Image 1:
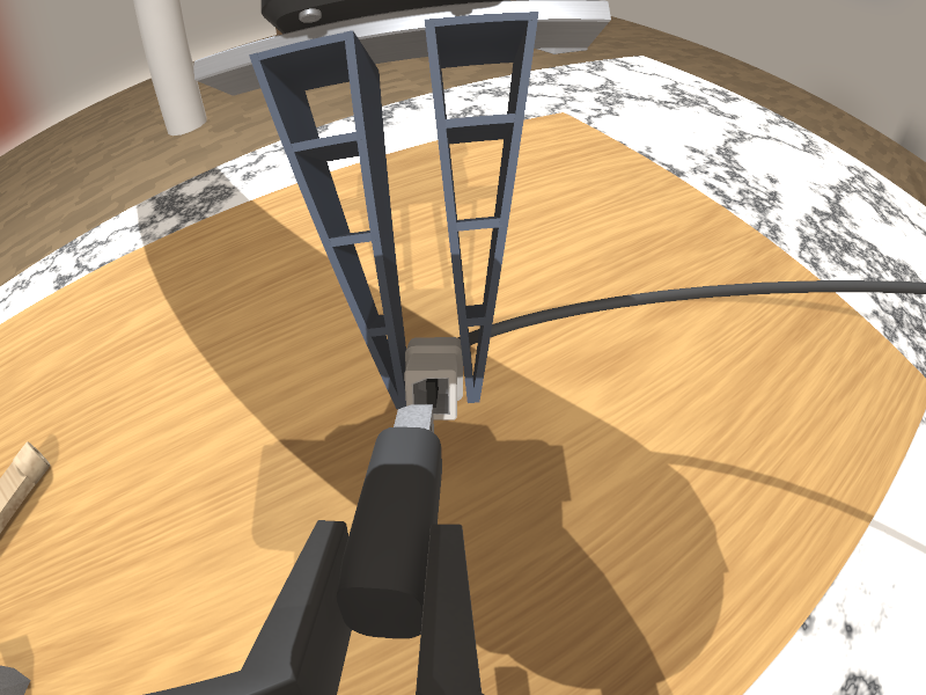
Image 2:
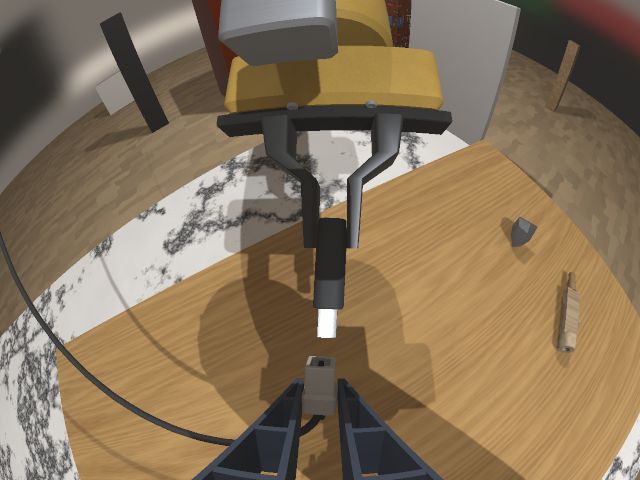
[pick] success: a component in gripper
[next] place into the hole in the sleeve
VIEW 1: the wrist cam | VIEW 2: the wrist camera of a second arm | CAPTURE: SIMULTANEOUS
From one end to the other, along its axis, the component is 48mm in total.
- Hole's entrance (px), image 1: x=430, y=396
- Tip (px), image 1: x=416, y=420
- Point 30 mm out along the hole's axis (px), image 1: x=420, y=463
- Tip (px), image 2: x=327, y=336
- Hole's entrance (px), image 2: x=320, y=362
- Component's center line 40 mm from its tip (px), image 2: x=331, y=239
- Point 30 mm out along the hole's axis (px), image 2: x=322, y=293
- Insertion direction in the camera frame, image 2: [-0.01, 1.00, -0.01]
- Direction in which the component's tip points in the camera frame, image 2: [-0.05, 0.99, -0.15]
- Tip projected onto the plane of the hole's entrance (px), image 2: x=326, y=362
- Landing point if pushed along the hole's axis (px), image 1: x=421, y=397

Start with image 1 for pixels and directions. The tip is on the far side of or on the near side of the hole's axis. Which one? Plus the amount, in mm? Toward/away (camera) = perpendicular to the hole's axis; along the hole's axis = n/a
Far side, 0.7 mm

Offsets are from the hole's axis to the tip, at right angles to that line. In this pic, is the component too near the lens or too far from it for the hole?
Too far

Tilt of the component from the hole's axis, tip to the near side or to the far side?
Near side

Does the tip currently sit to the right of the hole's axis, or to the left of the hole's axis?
Left

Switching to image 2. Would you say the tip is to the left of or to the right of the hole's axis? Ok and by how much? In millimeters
Right, 2.3 mm
